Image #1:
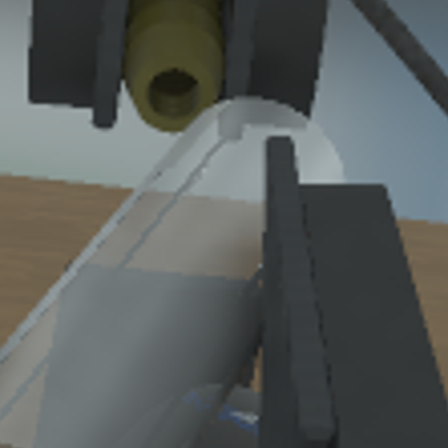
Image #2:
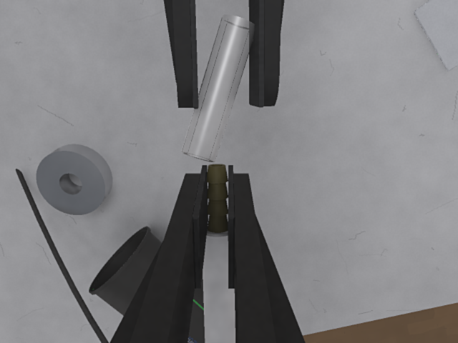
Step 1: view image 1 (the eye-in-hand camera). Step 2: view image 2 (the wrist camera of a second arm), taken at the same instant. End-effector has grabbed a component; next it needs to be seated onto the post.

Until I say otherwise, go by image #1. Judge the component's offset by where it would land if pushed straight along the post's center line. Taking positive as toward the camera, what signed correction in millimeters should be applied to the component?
+5.6 mm
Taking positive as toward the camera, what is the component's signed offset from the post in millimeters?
-5.6 mm
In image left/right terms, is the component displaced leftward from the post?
No
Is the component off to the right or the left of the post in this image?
The right
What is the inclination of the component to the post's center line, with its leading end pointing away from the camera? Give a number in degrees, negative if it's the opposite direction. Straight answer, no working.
-3
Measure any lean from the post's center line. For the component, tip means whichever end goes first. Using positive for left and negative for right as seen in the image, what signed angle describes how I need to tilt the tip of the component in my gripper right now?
19°
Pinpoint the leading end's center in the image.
[260, 177]
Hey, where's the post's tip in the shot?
[173, 94]
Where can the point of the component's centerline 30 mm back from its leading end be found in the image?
[105, 390]
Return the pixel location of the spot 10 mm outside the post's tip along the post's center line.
[173, 143]
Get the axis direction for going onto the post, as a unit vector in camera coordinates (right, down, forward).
[0.01, -0.33, 0.94]
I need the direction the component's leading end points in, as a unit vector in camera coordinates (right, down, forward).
[0.33, -0.38, 0.86]
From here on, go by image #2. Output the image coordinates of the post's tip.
[216, 165]
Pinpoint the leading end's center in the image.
[198, 157]
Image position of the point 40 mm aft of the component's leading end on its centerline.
[233, 40]
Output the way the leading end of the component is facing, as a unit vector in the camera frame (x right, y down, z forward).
[-0.30, 0.95, 0.10]
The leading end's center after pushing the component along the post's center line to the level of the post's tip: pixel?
[198, 163]
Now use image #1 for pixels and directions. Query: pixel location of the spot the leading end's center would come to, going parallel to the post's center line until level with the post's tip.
[259, 167]
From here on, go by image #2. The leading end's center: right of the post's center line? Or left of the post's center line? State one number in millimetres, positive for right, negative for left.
-6.1
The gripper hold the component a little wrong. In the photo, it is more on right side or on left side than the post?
Left side
